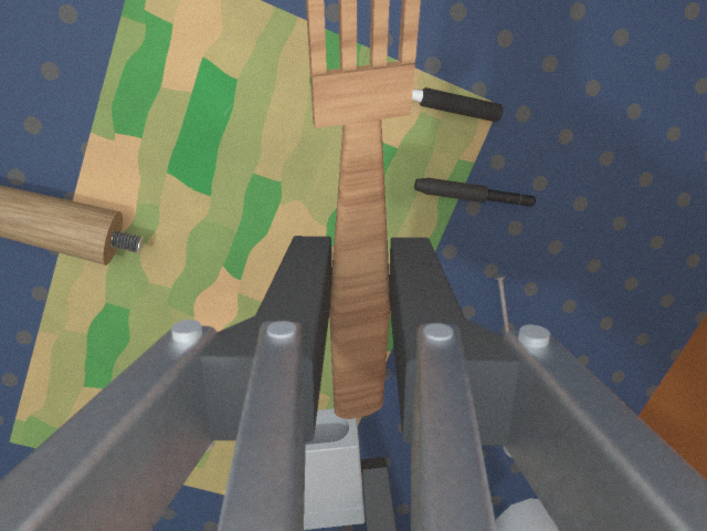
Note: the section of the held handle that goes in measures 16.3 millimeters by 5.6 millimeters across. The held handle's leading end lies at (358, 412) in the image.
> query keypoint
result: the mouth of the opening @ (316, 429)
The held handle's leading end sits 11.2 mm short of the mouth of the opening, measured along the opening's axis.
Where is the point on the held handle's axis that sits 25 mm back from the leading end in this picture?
(359, 370)
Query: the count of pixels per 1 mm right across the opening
2.9
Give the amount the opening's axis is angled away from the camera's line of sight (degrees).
39
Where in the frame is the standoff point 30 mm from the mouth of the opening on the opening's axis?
(307, 368)
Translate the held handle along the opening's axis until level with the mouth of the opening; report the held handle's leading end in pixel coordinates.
(360, 434)
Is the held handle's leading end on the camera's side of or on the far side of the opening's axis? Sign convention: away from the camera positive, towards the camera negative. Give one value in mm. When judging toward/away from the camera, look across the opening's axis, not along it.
-4.5
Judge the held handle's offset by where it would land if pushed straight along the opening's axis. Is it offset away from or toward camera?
Toward
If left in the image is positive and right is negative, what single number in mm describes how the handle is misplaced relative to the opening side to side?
-14.7 mm
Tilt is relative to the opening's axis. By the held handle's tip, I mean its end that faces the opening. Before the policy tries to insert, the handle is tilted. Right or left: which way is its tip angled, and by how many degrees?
Left, 2 degrees
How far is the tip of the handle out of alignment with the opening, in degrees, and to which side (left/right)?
2 degrees, left
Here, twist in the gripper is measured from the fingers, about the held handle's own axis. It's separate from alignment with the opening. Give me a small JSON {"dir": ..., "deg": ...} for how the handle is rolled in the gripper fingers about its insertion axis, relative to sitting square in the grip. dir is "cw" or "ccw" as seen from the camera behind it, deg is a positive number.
{"dir": "ccw", "deg": 16}
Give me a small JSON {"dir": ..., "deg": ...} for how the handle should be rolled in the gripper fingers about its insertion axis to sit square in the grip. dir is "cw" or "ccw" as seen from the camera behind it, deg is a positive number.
{"dir": "cw", "deg": 16}
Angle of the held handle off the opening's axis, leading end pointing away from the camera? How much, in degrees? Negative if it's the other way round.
11
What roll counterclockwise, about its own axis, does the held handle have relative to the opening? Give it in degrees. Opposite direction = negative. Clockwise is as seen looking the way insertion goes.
10
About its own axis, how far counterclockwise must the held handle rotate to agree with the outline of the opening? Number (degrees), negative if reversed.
-10
